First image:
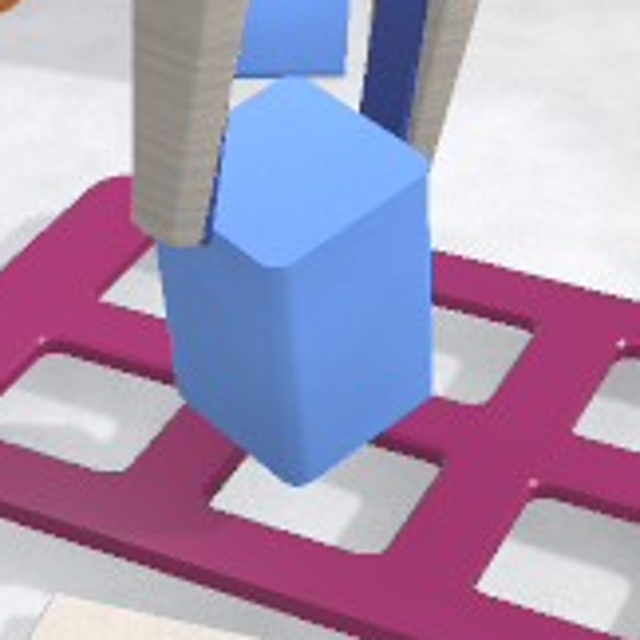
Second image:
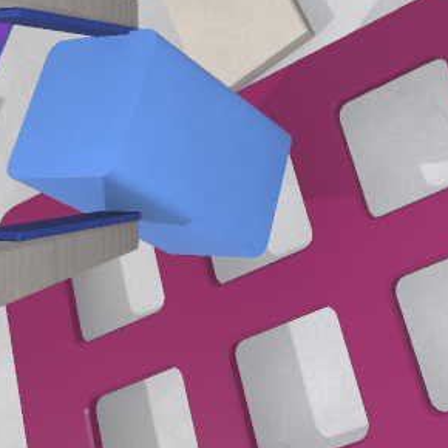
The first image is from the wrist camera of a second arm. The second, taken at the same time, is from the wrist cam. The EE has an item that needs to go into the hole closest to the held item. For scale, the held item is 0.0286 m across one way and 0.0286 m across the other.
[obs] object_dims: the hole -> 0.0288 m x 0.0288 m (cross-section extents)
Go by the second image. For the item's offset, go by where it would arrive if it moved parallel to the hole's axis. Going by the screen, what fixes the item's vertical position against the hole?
Bring it lower
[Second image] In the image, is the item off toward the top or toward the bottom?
Top
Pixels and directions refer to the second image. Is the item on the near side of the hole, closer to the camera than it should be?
Yes
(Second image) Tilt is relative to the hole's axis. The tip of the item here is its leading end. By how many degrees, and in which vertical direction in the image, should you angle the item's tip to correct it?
12° up
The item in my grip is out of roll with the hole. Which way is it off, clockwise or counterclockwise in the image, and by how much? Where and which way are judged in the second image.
Clockwise, by 24°.
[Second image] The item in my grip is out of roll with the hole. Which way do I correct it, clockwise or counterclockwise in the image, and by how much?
Counterclockwise, by 24°.
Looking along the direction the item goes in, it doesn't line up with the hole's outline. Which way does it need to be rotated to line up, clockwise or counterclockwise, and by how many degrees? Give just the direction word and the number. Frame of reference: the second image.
counterclockwise 24
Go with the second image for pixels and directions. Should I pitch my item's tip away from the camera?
Yes.
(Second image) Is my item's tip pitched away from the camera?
No.
